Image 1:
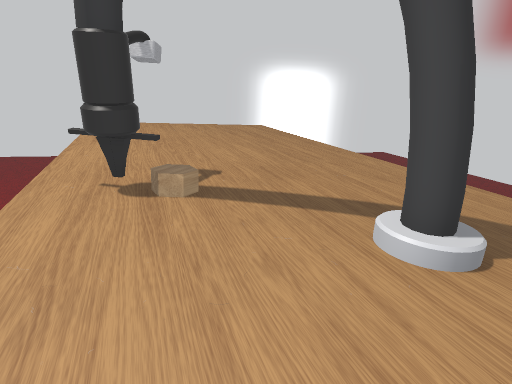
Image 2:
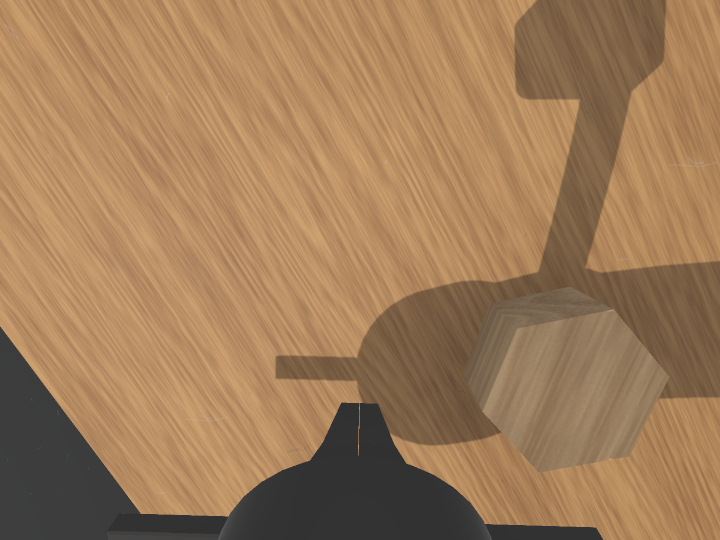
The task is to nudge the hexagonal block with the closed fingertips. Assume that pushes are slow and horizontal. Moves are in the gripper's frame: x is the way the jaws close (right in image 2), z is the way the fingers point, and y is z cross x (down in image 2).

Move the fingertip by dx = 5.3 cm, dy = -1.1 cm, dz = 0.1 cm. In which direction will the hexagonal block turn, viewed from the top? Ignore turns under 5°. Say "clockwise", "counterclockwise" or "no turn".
no turn

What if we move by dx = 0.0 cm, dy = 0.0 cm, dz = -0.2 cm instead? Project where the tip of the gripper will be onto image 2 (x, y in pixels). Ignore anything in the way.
[359, 412]

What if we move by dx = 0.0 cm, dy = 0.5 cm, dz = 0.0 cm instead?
[359, 420]

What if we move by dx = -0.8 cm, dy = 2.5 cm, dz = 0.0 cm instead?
[338, 465]

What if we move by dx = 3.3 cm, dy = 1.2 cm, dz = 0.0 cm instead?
[449, 439]
